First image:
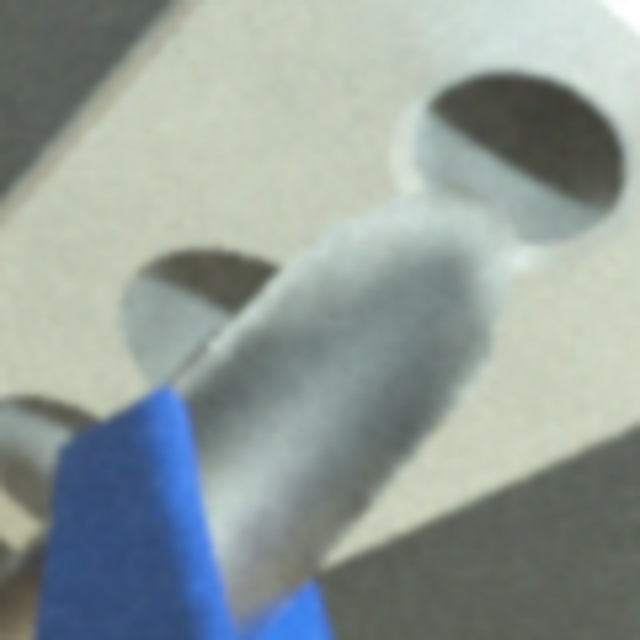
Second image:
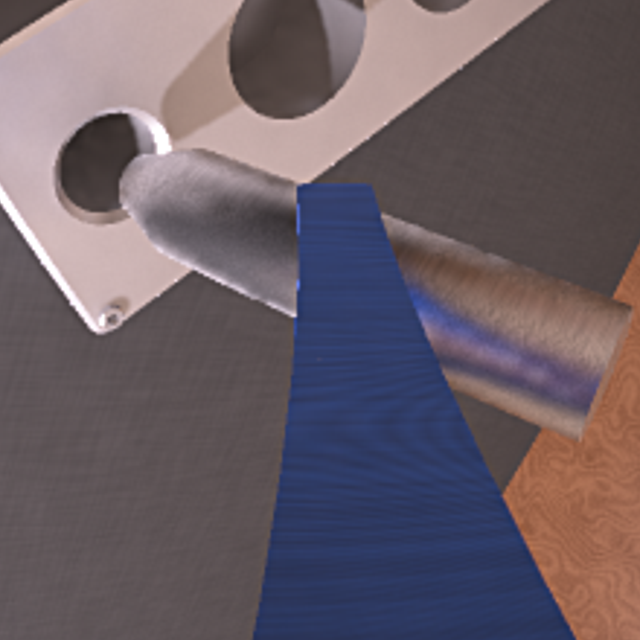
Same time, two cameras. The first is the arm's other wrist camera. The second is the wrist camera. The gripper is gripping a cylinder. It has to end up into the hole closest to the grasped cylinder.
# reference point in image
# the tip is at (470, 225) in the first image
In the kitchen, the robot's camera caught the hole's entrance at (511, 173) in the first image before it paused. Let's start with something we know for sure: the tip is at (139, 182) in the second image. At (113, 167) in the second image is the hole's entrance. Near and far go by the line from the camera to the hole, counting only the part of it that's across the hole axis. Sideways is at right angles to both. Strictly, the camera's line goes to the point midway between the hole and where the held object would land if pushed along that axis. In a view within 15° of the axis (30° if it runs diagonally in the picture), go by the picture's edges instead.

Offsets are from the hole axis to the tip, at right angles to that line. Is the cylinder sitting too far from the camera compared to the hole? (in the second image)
Yes

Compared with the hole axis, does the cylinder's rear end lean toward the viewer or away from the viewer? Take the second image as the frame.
away

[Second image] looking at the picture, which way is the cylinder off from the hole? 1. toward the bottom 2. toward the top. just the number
2

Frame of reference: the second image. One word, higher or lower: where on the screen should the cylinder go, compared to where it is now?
lower

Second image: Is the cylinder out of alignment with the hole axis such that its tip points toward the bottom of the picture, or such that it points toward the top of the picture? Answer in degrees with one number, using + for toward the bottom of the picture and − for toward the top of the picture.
15
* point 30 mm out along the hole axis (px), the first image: (424, 358)
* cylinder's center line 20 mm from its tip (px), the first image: (357, 351)
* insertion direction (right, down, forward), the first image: [0.46, -0.68, 0.57]
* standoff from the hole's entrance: 8.8 mm
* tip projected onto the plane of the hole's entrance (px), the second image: (121, 165)
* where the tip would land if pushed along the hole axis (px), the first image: (494, 175)

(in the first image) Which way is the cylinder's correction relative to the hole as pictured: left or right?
Right

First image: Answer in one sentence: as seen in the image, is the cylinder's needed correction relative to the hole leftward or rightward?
Its needed correction is rightward.
